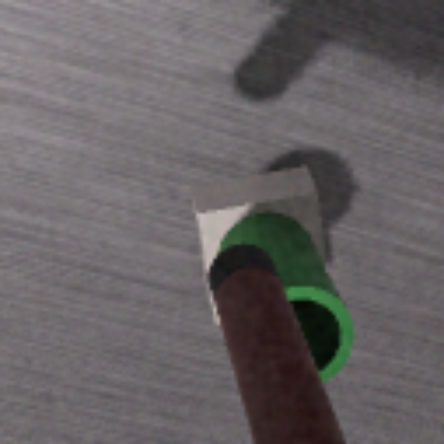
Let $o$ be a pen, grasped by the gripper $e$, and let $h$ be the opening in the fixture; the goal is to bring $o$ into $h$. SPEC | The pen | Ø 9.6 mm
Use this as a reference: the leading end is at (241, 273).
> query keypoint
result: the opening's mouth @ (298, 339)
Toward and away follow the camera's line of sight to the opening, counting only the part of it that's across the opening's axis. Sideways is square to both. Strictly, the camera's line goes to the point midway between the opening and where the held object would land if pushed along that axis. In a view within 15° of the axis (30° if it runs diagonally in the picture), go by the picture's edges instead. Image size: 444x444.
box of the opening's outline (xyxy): [254, 298, 341, 378]
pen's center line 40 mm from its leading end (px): (285, 403)
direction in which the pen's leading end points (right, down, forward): [0.02, -0.44, 0.90]
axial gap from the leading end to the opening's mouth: 18.5 mm
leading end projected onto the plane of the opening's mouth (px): (225, 228)
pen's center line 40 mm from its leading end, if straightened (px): (285, 403)

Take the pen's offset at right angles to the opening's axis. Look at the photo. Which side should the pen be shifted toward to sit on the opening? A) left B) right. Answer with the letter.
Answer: B

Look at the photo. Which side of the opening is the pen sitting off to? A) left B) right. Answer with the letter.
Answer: A

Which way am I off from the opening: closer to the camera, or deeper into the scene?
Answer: Closer to the camera.

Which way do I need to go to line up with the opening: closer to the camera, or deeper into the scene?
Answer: Deeper into the scene.
